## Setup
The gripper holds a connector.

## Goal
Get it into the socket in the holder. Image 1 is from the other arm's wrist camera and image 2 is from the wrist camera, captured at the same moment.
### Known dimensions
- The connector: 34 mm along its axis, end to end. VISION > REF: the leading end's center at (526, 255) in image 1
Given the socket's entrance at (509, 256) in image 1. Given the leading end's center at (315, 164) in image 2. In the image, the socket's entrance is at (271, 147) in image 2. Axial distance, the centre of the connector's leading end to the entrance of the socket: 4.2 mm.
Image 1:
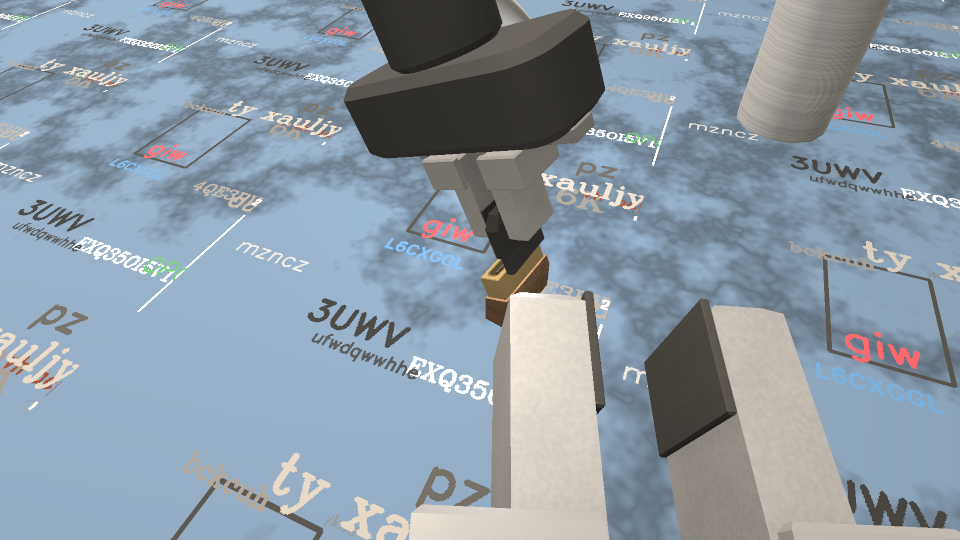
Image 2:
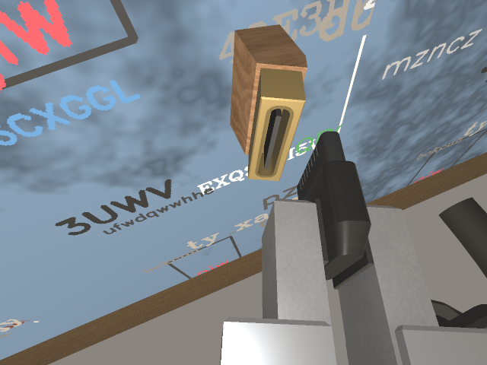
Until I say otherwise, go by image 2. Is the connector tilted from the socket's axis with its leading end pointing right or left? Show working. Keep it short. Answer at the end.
Leading end at (315, 164)
30 mm back along its center line: (330, 253)
If it were straight, that would be at (327, 251)
The difference has a component of 3.6 px right
At about 3.8 px/mm, that's 3.6 / 3.8 = 0.9 mm
Its tail end leans asin(0.9 / 30) = 2° that way, so its leading end points left
Final answer: Left
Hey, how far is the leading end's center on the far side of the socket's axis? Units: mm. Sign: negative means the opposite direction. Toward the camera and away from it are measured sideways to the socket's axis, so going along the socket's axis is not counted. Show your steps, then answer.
Image 2: leading end at (315, 164), socket at (271, 147)
Image 1: leading end at (526, 255), socket at (509, 256)
Let g be the gap along the axis, d the offset away from image 2's camera, and s the offset to the right in image 2
s ≈ 13.5 mm
In image 2 it looks 6.2 mm out along the axis: 0.76 g + 0.65 d - 0.06 s = 6.2
In image 1 it looks -2.6 mm out along the axis: 0.86 g - 0.44 d - 0.26 s = -2.6
Solving: g = 4.1 mm, d = 6.0 mm
Final answer: 6.0
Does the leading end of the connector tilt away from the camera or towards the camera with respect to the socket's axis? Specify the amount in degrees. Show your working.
If it were straight, the connector would be seen about 53° from end-on
It's seen about 56° from end-on
Its tail end leans 56 - 53 = 3° away from the camera, so its leading end points towards the camera
Final answer: Towards, 3 deg
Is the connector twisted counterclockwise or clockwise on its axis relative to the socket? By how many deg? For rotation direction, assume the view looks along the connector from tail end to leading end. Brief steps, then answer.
Across its leading end, its midline runs from (307, 163) to (323, 164)
Matched to the socket, that would run from (307, 163) to (323, 164)
So it's rolled about 0°
Final answer: 0 deg
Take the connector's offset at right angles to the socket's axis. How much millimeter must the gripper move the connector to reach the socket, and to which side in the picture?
13.5 mm to the left
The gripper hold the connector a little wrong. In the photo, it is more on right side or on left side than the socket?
Right side
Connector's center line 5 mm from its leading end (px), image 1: (523, 247)
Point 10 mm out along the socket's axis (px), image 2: (272, 171)
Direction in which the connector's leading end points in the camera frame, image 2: [-0.01, -0.85, 0.53]
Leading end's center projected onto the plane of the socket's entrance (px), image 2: (313, 154)
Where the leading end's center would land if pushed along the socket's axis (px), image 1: (528, 261)
